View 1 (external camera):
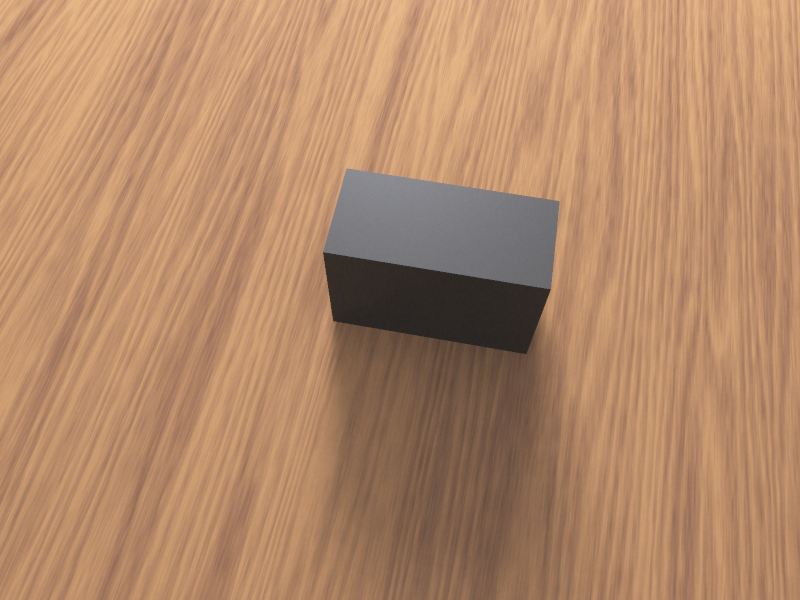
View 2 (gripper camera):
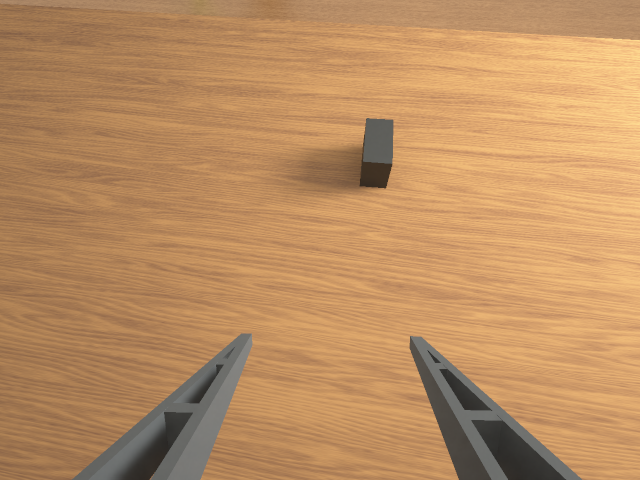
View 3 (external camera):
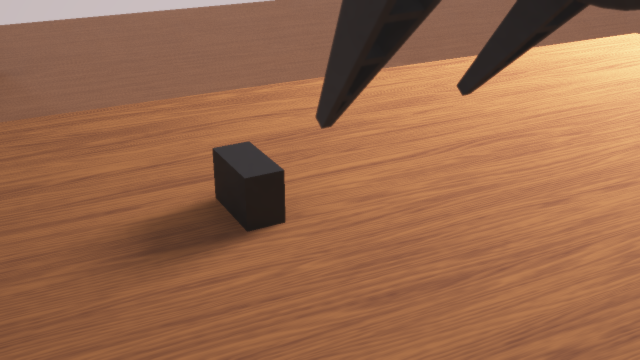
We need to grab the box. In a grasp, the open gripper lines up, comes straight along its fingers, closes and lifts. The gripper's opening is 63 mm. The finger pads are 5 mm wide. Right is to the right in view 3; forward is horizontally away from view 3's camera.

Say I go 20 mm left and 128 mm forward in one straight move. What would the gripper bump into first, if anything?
Nothing
